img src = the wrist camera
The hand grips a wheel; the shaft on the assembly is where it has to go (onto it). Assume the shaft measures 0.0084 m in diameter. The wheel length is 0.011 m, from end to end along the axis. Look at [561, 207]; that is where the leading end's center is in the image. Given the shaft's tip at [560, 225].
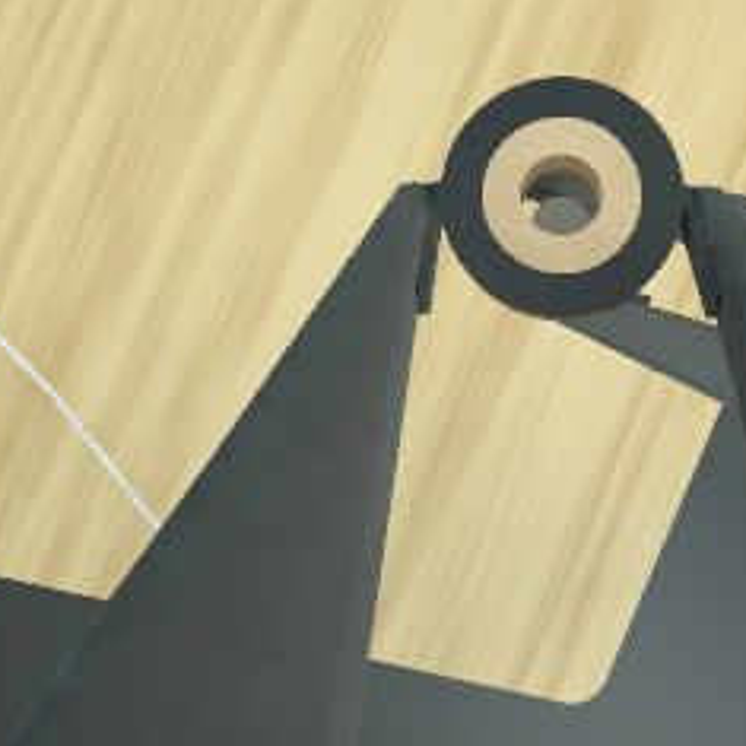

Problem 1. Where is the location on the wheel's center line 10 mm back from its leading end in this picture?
[561, 195]
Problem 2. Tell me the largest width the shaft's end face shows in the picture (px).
59 px
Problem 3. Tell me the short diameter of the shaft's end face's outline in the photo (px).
58 px
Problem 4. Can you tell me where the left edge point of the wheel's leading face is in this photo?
[448, 208]
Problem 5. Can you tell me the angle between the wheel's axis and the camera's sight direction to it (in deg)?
9°
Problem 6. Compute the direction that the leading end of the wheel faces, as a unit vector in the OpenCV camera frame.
[0.04, 0.18, 0.98]
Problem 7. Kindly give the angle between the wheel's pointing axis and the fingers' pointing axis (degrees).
37°
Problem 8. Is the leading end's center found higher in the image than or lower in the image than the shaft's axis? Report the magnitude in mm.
Higher, 2.5 mm
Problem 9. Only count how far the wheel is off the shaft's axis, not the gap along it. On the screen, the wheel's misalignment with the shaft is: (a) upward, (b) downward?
(a) upward
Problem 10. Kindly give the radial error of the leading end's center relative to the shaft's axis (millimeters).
2.5 mm
